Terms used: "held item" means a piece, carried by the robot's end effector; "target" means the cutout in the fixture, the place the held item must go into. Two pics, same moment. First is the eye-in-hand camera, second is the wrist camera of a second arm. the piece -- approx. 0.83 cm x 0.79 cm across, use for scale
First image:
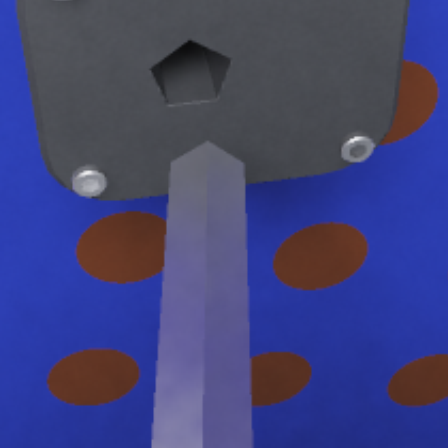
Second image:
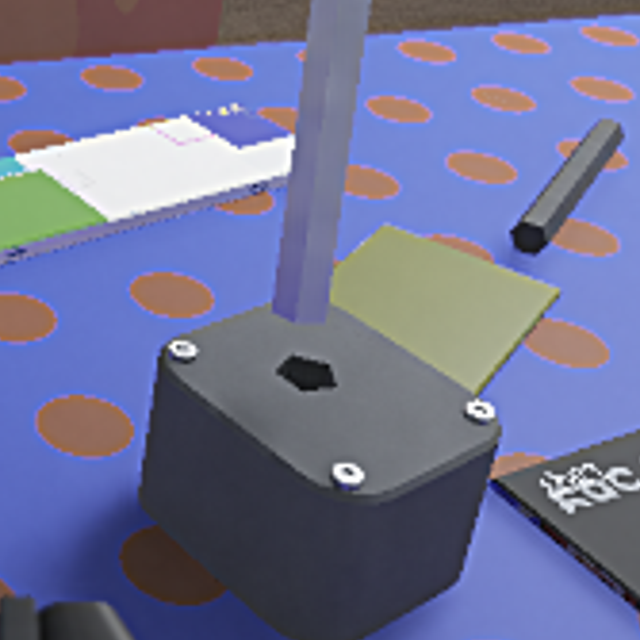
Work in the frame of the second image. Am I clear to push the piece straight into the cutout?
No. Tilt the piece's tail end 3 degrees to the right and 11 degrees nearer to the camera, pivoting on its leading end. Twist it 3 degrees anticlockwise, as seen from its tail end. Move the piece 3 mm to the right and 3 mm further from the camera. Then push it straight in.
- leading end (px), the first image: (207, 172)
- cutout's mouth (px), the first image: (191, 75)
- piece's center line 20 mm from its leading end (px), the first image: (205, 292)
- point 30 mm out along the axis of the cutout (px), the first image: (236, 259)
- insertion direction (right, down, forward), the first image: [-0.18, -0.65, 0.74]
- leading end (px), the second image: (299, 314)
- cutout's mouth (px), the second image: (306, 373)
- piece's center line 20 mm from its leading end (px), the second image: (316, 189)
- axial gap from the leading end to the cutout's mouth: 12 mm
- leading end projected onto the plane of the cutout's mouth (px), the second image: (286, 380)
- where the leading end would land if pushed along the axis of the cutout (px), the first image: (191, 104)
